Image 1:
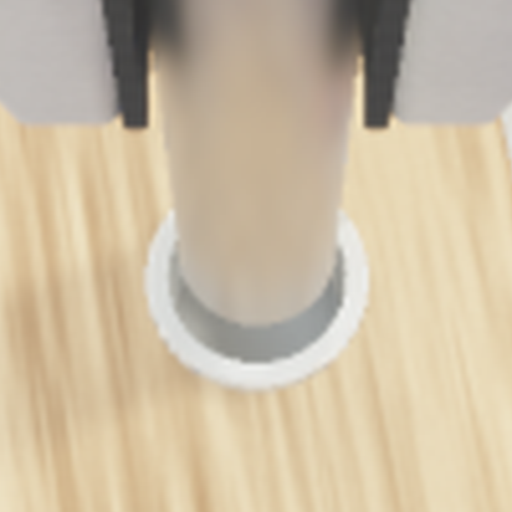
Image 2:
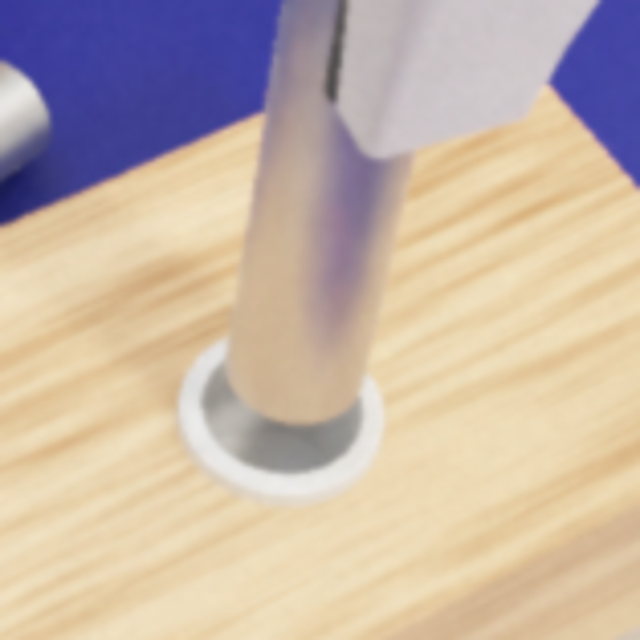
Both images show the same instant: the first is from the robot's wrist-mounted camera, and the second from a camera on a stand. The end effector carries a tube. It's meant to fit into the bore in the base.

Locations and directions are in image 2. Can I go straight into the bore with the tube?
Yes. It's lined up and straight, so push it straight in.
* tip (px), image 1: (257, 248)
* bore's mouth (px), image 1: (257, 275)
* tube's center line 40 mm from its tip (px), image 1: (256, 62)
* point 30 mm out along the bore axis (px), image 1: (257, 156)
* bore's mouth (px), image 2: (282, 407)
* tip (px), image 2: (295, 365)
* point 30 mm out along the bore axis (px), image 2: (323, 193)
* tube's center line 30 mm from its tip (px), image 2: (338, 143)
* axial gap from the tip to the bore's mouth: 6.1 mm
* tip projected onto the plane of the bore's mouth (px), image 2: (287, 406)
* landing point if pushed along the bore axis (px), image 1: (257, 269)

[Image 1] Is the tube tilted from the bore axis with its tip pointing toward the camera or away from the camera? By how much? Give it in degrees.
0 degrees

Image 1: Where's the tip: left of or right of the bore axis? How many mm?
0.0 mm

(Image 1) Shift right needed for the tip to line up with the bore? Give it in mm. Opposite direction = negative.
0.0
